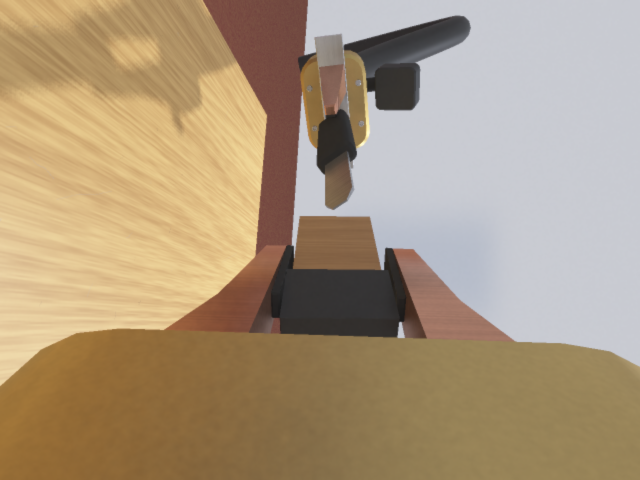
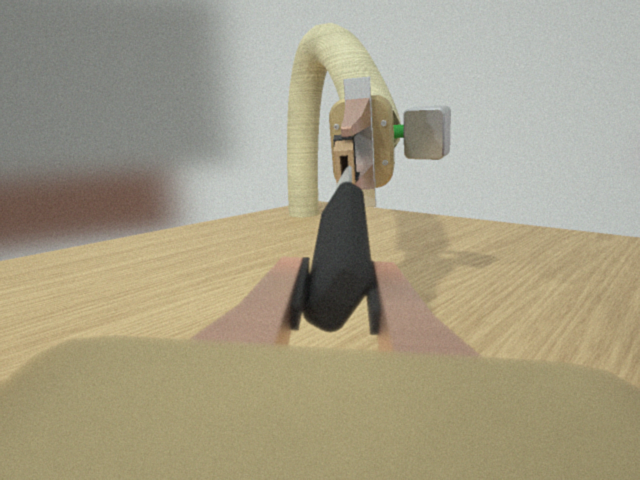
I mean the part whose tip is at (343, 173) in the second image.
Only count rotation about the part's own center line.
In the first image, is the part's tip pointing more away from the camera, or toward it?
toward
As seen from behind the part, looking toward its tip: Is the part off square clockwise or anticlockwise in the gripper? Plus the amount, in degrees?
clockwise, 29.0 deg
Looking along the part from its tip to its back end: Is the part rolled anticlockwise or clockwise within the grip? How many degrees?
anticlockwise, 29.0 deg
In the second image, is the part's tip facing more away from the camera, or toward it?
away
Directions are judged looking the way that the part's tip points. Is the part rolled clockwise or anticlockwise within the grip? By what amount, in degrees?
clockwise, 29.0 deg
